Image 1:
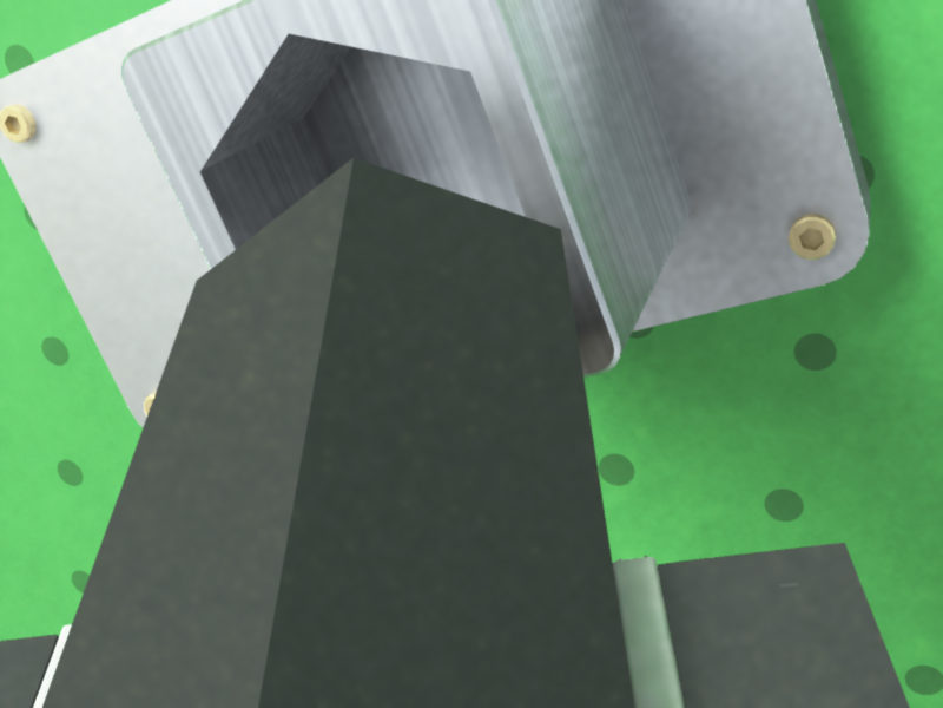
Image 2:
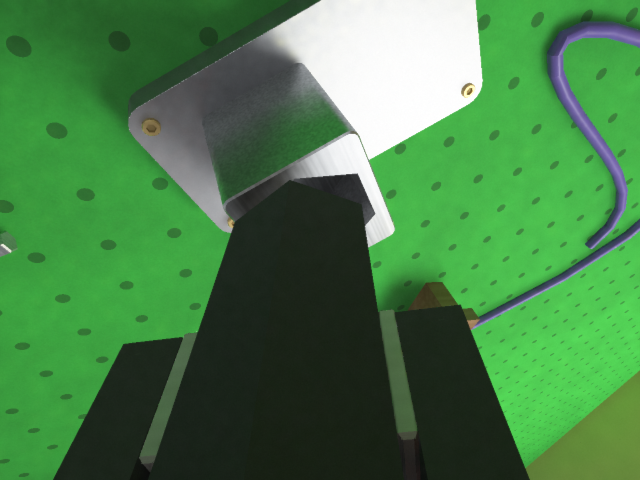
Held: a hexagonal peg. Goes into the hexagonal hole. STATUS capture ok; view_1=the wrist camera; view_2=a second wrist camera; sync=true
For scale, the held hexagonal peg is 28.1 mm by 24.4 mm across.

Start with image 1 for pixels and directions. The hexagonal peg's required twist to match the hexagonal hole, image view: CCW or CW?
CCW
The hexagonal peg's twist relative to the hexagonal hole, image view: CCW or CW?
CW
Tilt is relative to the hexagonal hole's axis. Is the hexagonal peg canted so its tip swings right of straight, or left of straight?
Left
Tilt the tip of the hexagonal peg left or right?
Right
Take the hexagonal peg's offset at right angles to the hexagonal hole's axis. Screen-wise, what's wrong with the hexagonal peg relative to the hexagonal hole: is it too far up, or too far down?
It's too far down on the screen.
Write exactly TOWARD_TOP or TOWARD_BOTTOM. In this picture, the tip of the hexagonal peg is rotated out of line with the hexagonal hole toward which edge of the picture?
TOWARD_TOP
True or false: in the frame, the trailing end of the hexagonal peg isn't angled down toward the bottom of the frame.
False
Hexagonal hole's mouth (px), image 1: (363, 211)
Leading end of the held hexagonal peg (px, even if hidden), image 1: (397, 332)
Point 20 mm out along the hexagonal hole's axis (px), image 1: (236, 308)
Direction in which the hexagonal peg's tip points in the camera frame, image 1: [-0.01, -0.57, 0.82]
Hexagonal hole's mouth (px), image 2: (320, 220)
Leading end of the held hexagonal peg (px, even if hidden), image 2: (304, 239)
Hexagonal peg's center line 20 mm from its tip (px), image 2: (299, 311)
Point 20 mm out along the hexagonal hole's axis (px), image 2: (352, 285)
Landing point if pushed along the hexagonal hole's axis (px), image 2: (291, 209)
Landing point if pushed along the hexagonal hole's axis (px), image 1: (443, 283)
